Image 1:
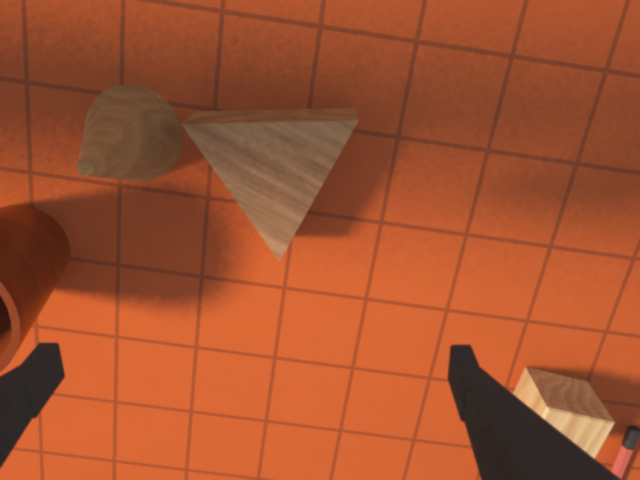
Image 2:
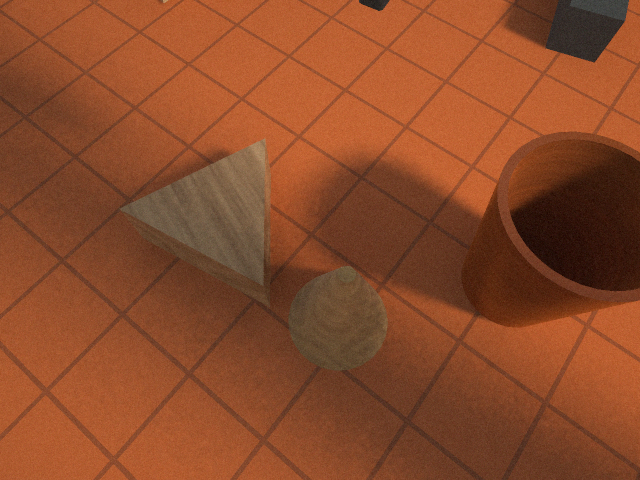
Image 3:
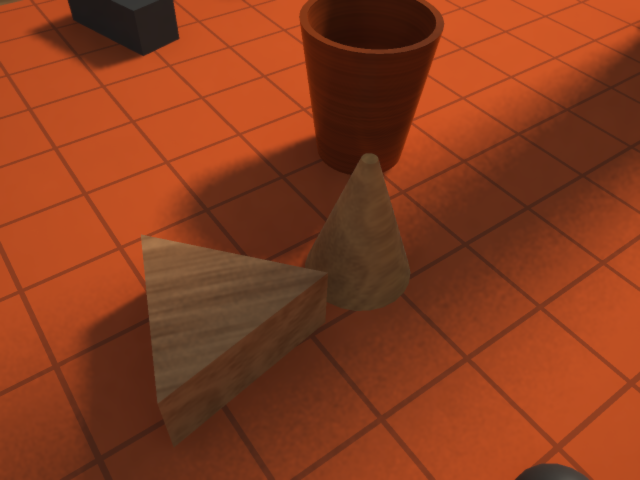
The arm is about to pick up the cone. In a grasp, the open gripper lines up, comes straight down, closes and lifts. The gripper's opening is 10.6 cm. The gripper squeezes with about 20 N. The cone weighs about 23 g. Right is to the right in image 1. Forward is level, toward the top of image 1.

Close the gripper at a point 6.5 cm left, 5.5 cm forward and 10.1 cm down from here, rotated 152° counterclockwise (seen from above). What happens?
The fingers miss it, and close on air.
